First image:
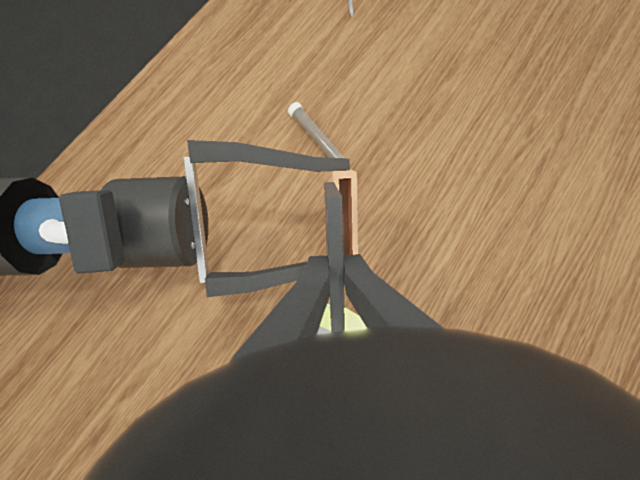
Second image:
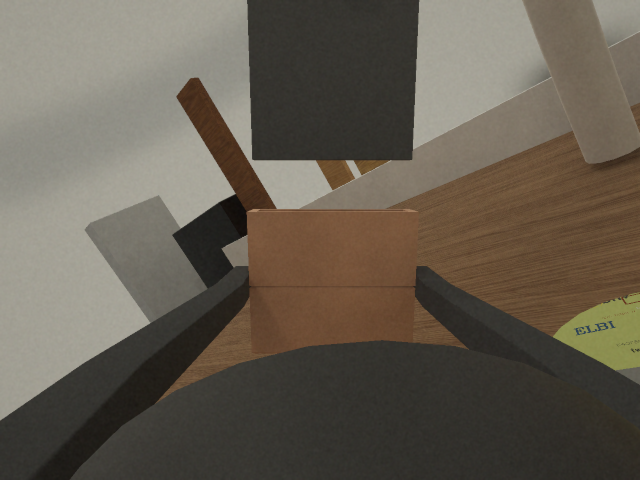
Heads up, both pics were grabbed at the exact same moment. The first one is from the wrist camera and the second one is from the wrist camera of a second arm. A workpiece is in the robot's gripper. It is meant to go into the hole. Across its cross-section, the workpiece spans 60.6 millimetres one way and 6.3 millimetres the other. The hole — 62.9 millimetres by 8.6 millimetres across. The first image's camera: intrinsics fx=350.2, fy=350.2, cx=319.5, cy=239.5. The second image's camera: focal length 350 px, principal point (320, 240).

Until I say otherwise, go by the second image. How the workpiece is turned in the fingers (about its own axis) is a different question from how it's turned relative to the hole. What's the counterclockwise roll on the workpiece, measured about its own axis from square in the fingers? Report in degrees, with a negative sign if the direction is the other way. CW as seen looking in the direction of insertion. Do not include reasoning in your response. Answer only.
0
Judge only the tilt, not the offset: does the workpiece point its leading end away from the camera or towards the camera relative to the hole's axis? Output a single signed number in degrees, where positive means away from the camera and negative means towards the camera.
0
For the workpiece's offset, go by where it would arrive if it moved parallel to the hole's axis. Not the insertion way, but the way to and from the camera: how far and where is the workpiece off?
11.3 mm too close to the camera
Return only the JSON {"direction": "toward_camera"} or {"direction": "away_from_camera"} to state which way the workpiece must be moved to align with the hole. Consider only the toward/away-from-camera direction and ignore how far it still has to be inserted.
{"direction": "away_from_camera"}
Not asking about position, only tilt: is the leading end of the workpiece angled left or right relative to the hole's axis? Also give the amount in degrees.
0°
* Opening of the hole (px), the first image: (346, 224)
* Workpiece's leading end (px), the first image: (330, 230)
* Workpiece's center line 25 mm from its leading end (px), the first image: (332, 239)
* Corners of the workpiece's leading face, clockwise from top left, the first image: (323, 182), (334, 181), (336, 275), (327, 275)
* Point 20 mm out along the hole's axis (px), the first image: (348, 230)
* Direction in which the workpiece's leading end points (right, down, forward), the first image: [0.00, -0.24, 0.97]
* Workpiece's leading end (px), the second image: (332, 160)
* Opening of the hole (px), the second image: (332, 210)
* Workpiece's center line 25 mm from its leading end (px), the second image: (332, 92)
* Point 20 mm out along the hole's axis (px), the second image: (332, 162)
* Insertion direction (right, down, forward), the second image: [0.00, 0.99, 0.17]
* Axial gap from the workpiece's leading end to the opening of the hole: 20.4 mm
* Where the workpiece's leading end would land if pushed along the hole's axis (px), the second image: (331, 212)
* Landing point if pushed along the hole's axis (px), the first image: (329, 224)
